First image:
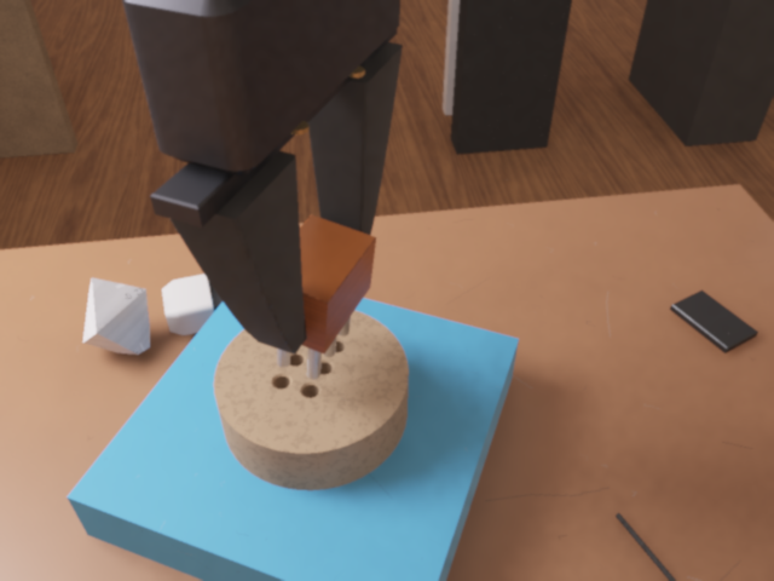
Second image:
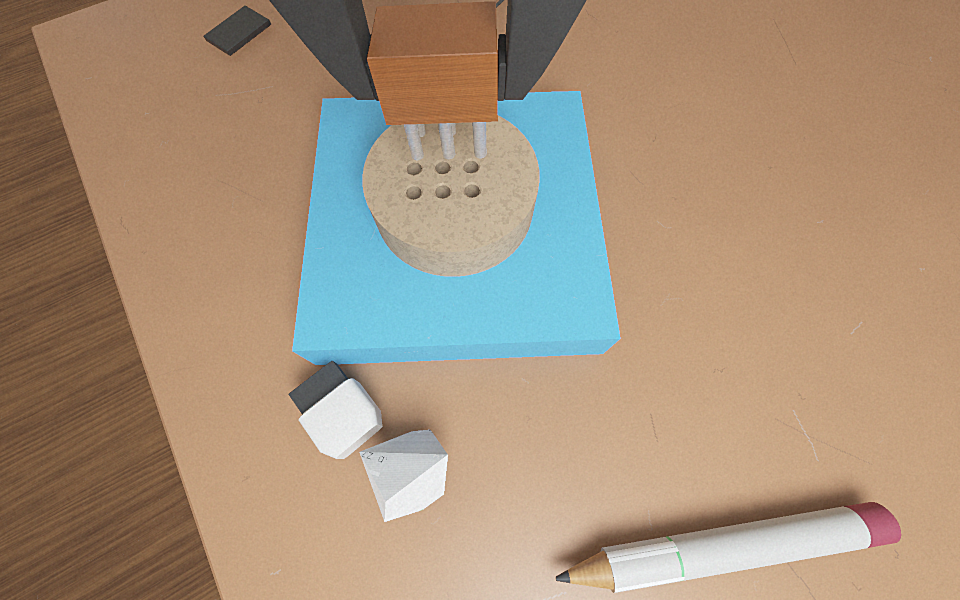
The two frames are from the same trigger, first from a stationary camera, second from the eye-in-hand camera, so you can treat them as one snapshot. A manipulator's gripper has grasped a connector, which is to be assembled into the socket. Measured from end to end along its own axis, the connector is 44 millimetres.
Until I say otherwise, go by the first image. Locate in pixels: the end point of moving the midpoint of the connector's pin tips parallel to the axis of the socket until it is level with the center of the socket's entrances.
(316, 373)
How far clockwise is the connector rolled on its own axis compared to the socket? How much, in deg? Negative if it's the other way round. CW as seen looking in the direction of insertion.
+2
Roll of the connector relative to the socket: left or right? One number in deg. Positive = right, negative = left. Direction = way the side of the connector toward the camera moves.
-2
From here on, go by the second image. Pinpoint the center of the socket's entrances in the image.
(442, 178)
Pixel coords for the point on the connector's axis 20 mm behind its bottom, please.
(443, 98)
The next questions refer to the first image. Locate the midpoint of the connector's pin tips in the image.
(314, 346)
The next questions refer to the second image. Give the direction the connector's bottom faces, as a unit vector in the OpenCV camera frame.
[0.04, 0.44, 0.90]
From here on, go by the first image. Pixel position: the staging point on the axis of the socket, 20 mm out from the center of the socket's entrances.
(305, 326)
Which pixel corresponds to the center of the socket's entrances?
(309, 363)
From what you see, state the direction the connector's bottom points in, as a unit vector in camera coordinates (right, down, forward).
[-0.11, 0.74, 0.66]
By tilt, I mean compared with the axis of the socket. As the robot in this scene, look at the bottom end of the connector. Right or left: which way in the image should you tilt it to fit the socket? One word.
right
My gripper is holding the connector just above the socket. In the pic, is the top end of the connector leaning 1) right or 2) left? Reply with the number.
1
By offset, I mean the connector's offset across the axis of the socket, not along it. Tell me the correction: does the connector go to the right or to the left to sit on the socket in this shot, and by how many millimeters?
To the left, 2.2 millimeters
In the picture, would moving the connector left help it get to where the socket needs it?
Yes
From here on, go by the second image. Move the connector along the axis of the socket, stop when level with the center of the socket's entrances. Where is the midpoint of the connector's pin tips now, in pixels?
(452, 168)
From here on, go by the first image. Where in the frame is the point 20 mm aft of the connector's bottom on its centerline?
(316, 307)
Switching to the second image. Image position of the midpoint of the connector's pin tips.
(449, 143)
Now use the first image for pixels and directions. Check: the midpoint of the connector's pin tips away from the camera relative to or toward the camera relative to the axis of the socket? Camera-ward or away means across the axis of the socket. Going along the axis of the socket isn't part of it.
toward
